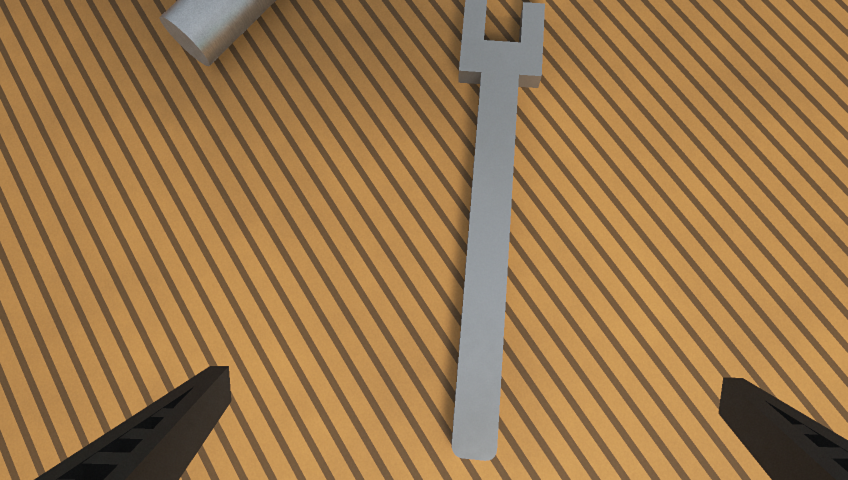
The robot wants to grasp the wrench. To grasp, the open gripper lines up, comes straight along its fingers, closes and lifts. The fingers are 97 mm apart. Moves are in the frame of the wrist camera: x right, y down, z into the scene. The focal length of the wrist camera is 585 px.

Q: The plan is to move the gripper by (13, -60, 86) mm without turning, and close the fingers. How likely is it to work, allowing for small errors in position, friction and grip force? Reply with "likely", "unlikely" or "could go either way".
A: unlikely

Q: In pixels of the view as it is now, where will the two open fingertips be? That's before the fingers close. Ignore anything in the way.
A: (350, 150) and (632, 153)

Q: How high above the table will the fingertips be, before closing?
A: 40 mm

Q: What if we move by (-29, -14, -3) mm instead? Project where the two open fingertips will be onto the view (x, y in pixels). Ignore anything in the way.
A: (75, 318) and (575, 329)

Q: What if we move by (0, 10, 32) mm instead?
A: (271, 393) and (655, 402)

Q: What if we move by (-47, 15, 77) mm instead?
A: (166, 372) and (457, 379)

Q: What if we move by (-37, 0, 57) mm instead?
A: (169, 337) and (496, 343)

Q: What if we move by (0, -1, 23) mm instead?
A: (262, 356) and (670, 366)

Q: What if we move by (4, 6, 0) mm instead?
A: (252, 413) and (743, 426)
